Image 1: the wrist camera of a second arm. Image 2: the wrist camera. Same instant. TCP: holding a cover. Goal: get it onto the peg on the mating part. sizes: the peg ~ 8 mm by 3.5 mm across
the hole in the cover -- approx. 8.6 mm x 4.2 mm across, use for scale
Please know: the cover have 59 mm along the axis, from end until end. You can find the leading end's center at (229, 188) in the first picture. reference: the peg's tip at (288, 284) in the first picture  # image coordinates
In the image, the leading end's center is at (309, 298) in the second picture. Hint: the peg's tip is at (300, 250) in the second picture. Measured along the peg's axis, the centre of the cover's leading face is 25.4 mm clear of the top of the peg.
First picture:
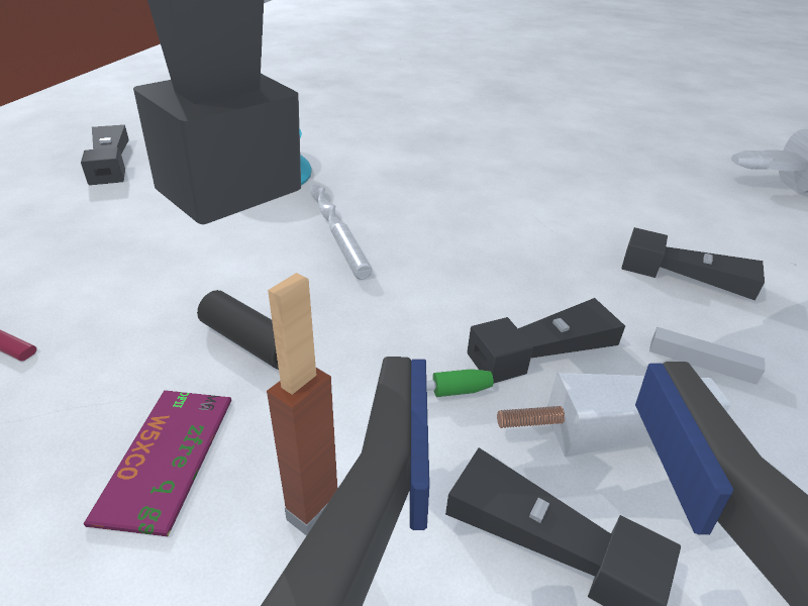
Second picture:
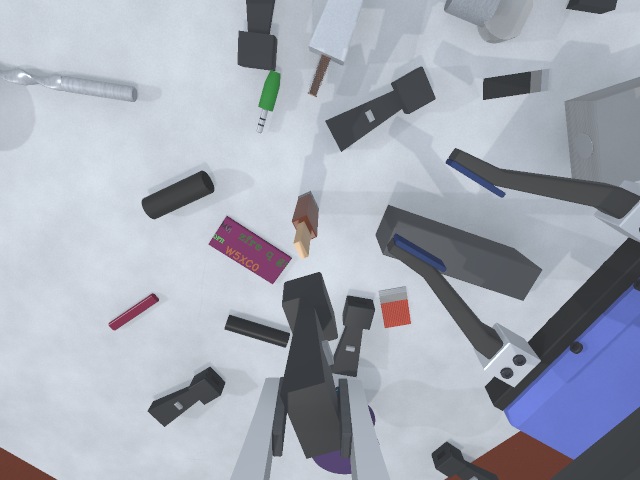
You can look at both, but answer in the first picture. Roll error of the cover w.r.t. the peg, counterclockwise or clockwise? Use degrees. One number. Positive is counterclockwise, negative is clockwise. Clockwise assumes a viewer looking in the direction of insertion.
-8
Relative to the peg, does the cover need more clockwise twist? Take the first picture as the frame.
No.
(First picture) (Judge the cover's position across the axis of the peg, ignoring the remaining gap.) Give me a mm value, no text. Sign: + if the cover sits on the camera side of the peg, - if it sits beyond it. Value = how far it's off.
6.8
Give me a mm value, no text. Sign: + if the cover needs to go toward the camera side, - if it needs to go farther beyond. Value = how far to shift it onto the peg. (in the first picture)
-6.8
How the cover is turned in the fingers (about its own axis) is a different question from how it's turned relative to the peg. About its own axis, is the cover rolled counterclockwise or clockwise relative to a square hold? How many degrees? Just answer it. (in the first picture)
counterclockwise, 18°
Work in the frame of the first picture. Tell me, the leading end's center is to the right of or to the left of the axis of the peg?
left
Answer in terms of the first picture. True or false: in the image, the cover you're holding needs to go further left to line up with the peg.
False
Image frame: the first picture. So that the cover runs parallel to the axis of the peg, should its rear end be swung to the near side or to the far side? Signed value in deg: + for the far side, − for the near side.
3
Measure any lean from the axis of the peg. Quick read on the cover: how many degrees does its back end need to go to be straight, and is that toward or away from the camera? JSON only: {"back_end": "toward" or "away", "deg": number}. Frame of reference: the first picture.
{"back_end": "away", "deg": 3}
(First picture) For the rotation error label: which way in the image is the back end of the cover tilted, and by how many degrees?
Right, 2°
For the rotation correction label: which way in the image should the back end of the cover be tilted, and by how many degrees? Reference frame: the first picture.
Left, 2°
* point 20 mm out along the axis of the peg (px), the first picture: (278, 195)
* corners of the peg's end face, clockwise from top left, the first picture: (267, 290), (296, 272), (308, 278), (280, 296)
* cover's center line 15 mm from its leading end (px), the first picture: (218, 98)
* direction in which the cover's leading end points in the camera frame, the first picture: [-0.10, 0.76, 0.64]
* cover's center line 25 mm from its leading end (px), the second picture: (311, 336)
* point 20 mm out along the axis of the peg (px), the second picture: (297, 269)
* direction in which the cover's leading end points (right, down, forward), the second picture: [-0.05, -0.32, 0.95]
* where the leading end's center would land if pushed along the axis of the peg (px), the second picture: (311, 270)
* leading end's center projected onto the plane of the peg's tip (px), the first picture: (249, 309)
